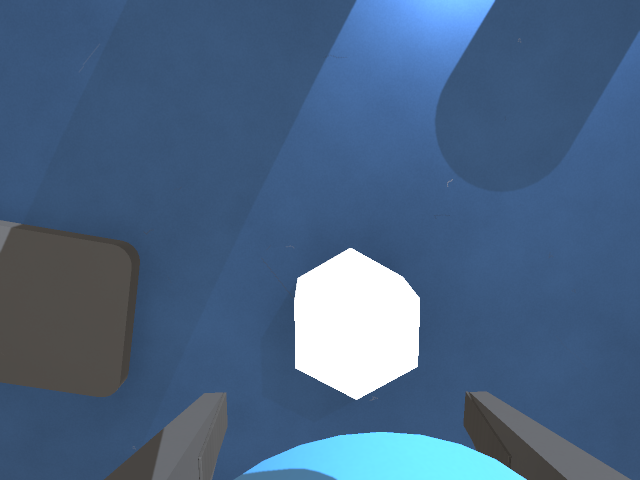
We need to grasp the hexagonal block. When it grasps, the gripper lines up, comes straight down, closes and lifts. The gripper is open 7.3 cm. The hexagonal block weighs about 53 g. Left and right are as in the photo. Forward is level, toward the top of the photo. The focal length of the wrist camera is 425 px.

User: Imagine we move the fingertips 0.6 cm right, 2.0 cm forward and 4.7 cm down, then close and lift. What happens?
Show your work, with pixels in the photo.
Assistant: Open fingertips: (263, 297) and (441, 297)
Their height above the table: 1.6 cm
Way in: clear.
The fingers overlap it by 1.6 cm from their tips.
Width at the pads: 4.6 cm
Once gripped, the pads press on it head-on.
Weight: about 53 g
Center of mass: (353, 319), 1.0 cm horizontally from the middle of where it's gripped
The pads can hold that.
Answer: It's held firmly, and lifts cleanly.

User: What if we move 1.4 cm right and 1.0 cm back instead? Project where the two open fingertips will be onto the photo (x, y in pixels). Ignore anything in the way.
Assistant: (273, 437) and (506, 436)

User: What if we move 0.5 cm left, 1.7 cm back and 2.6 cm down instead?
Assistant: (230, 411) and (424, 410)

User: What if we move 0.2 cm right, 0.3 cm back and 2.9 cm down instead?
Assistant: (248, 373) and (442, 372)

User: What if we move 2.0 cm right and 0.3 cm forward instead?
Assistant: (292, 401) and (529, 400)

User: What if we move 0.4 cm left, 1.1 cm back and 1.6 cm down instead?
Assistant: (227, 410) and (435, 409)

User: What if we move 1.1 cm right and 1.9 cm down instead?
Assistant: (269, 377) and (476, 376)
